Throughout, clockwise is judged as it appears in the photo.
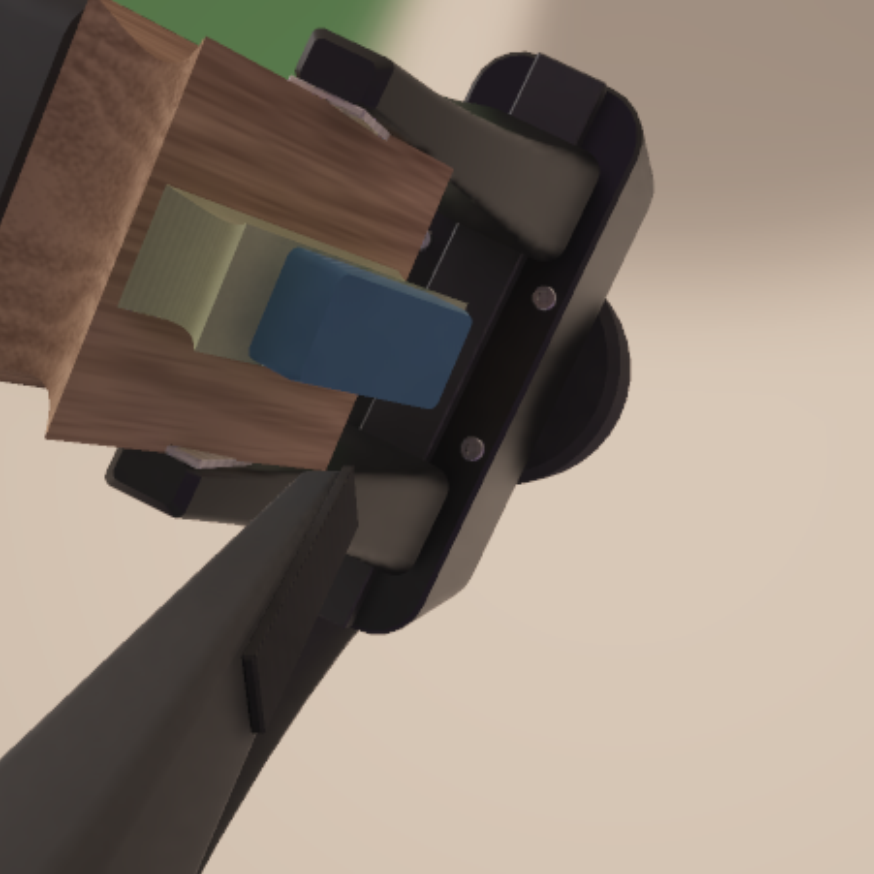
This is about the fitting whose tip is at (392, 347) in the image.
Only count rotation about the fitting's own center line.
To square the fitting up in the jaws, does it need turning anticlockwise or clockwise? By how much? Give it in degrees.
clockwise, 4 degrees
